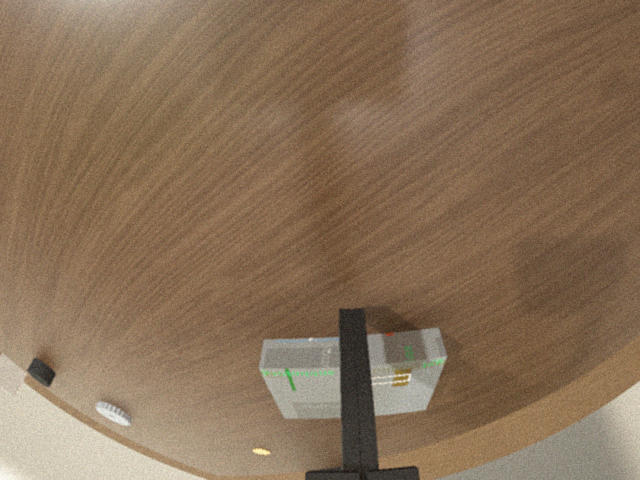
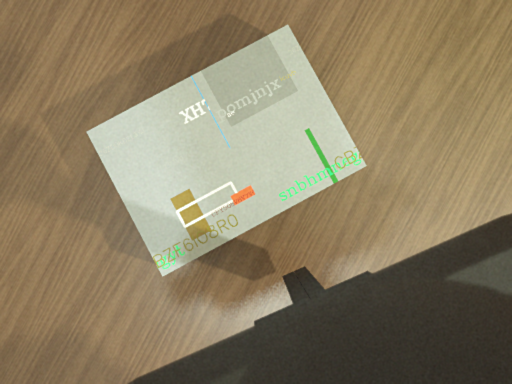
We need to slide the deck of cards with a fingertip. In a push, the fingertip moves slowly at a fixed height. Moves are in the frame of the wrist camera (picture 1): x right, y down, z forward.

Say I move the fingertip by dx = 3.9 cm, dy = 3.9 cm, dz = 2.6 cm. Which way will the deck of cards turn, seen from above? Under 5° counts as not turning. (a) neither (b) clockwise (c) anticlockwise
b

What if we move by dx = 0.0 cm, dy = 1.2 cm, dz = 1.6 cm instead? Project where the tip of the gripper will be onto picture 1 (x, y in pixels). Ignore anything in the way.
(348, 330)

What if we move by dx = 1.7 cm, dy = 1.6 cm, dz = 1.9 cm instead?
(379, 334)

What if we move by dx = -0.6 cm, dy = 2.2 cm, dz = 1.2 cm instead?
(336, 351)
